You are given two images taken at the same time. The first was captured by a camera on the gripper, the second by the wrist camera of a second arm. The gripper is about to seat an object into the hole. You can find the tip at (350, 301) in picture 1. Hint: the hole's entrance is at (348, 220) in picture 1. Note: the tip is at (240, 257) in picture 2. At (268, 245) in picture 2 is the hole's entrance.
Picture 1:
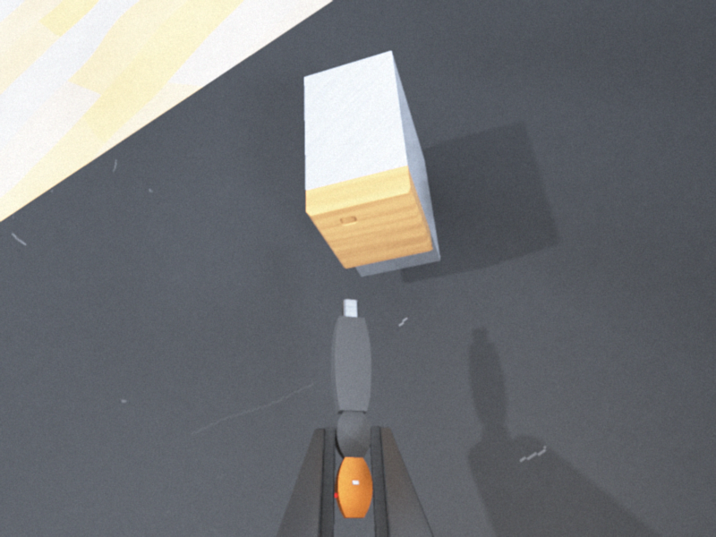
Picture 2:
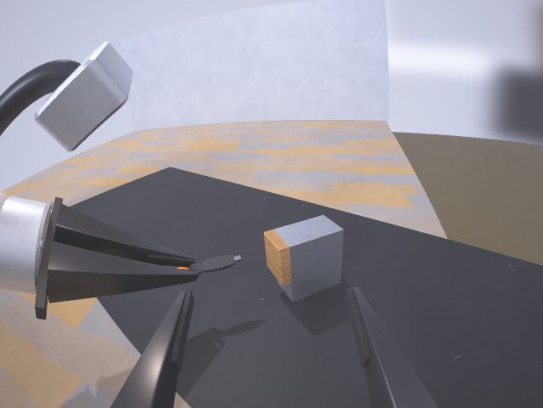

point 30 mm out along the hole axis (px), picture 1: (354, 319)
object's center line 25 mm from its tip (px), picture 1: (351, 395)
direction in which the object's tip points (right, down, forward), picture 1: [-0.02, -0.87, 0.49]
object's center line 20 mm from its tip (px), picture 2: (214, 264)
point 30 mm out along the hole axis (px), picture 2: (231, 256)
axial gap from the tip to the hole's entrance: 22.5 mm
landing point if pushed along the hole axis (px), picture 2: (268, 249)
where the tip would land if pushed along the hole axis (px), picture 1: (346, 231)

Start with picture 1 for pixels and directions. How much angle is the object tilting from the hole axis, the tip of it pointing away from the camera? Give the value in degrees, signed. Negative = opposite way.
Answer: 0

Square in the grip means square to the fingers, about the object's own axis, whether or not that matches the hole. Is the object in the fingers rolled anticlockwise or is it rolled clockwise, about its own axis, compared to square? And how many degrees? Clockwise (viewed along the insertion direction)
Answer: Unclear from this view: probably between 18° clockwise and 11° anticlockwise. I'd look again from closer, or from another side.

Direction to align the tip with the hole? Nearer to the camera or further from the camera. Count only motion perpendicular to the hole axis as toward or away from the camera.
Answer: nearer

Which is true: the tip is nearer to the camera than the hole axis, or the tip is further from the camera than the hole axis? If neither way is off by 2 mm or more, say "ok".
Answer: further

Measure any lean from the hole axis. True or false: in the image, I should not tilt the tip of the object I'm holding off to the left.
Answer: False

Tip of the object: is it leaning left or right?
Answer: Right.

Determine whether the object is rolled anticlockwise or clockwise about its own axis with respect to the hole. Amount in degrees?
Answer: Unclear from this view: probably between 47° clockwise and 19° clockwise. I'd look again from closer, or from another side.

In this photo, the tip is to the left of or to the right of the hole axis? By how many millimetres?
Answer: 0.9 mm left

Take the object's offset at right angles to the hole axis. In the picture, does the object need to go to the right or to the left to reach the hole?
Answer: It needs to go to the right.

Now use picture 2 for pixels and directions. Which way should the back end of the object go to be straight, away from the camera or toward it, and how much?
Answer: Toward the camera, 2 degrees.

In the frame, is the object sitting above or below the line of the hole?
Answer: Below

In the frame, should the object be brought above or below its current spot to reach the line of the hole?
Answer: Above
